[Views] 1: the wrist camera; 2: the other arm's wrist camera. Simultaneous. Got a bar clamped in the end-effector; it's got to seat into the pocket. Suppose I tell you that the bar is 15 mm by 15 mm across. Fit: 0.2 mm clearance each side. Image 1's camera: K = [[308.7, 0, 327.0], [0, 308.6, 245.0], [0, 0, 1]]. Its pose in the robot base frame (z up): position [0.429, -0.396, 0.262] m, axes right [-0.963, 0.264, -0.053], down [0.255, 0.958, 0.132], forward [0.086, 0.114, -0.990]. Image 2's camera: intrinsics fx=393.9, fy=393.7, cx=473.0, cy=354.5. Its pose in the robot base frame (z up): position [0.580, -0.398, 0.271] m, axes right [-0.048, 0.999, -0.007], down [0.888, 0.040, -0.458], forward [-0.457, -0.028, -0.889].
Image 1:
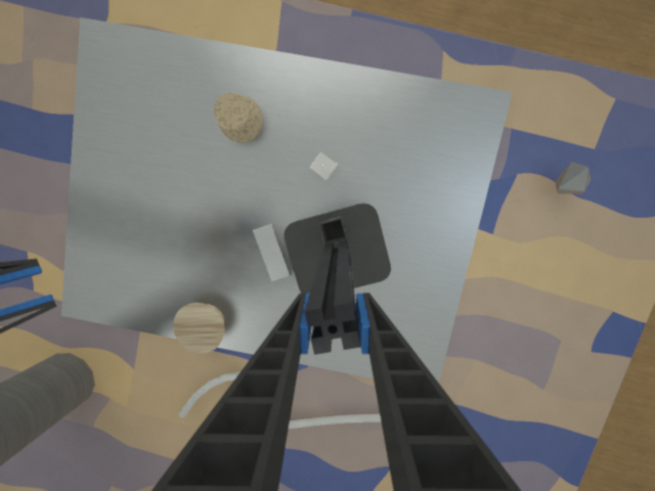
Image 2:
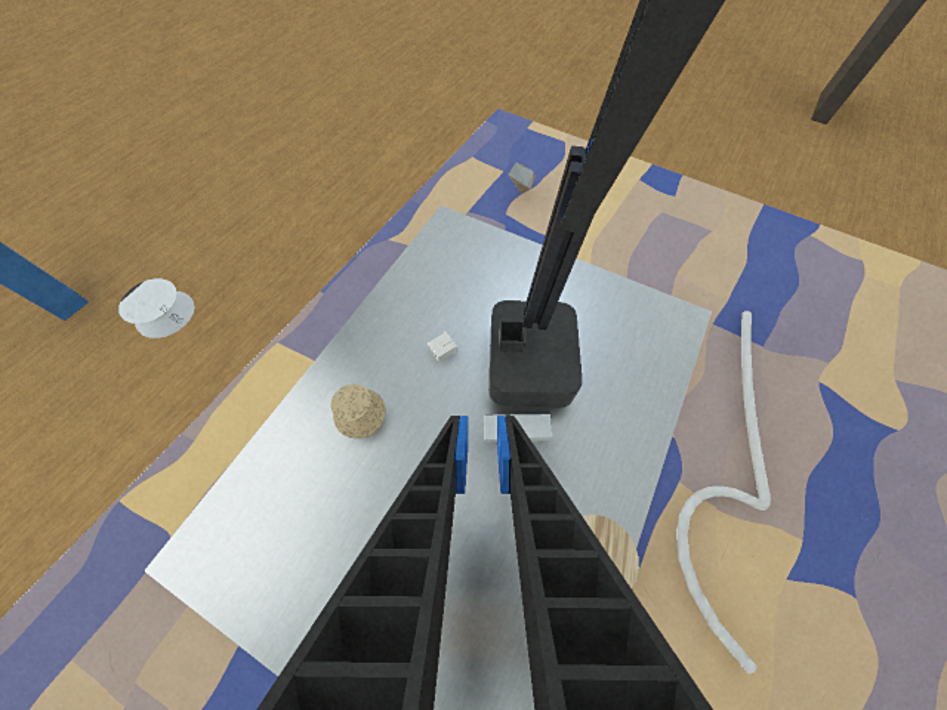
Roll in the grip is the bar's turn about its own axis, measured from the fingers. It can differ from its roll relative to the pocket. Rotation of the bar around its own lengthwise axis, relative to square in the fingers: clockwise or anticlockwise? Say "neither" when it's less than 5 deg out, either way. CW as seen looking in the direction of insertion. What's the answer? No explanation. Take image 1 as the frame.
Anticlockwise
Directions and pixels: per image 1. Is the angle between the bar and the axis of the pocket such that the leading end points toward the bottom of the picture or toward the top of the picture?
Up
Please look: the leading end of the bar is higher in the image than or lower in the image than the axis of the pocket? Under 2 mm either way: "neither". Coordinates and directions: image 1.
Lower
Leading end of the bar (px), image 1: (338, 252)
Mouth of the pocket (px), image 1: (333, 231)
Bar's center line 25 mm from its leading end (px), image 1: (337, 261)
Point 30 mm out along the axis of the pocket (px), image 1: (331, 236)
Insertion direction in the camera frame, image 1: [0.05, -0.13, 0.99]
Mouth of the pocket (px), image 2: (512, 331)
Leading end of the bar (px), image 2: (535, 318)
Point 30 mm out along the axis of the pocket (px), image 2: (516, 306)
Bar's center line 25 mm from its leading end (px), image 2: (542, 296)
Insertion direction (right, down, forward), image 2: [0.01, 0.46, 0.89]
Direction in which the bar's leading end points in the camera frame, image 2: [-0.05, 0.45, 0.89]
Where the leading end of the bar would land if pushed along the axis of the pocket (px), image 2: (532, 331)
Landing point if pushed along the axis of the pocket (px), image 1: (338, 249)
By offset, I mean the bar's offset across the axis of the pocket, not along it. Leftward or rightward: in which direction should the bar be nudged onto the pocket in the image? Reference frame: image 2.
Leftward
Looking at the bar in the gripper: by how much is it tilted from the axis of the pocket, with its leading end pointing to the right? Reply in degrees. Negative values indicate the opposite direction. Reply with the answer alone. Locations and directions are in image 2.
-3
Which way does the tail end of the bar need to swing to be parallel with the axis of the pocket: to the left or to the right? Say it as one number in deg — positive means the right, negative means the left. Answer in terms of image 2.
-3
